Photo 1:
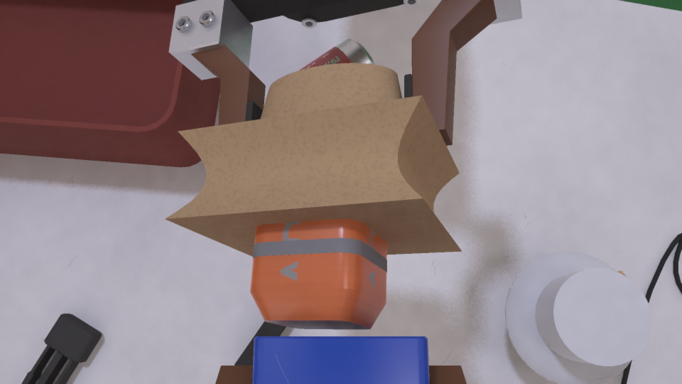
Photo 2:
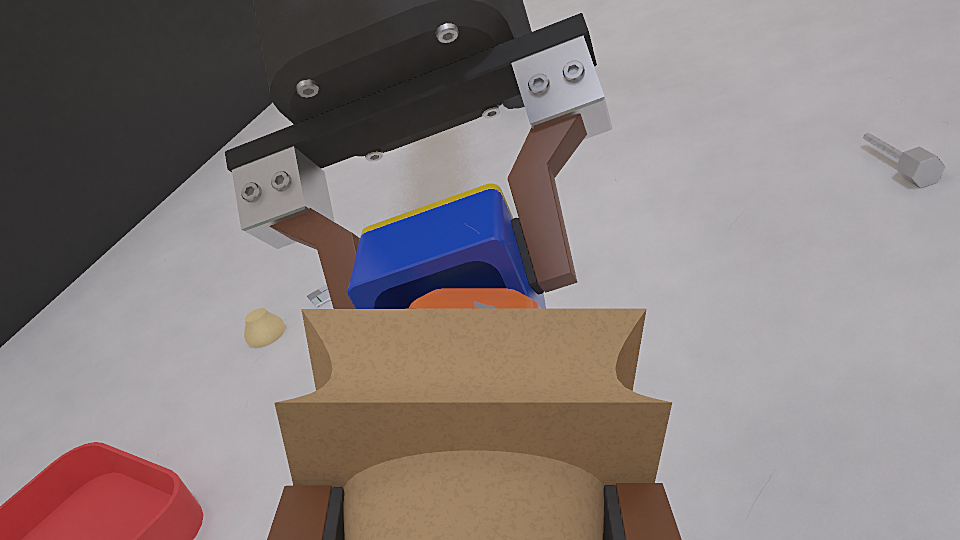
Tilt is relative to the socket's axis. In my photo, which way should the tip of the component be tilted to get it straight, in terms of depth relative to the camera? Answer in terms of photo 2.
Away from the camera
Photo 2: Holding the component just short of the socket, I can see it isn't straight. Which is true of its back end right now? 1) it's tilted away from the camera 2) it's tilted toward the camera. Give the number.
1
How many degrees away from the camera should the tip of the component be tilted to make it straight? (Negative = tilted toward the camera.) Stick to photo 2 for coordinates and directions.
5°
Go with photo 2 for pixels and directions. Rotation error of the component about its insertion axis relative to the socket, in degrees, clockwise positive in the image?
+21
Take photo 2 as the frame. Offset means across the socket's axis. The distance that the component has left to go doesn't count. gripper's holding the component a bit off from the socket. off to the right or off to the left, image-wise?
to the right
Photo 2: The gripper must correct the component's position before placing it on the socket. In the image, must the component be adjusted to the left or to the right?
To the left
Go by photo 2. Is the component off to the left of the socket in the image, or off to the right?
It's off to the right.
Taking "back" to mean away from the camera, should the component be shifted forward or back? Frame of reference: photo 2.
back
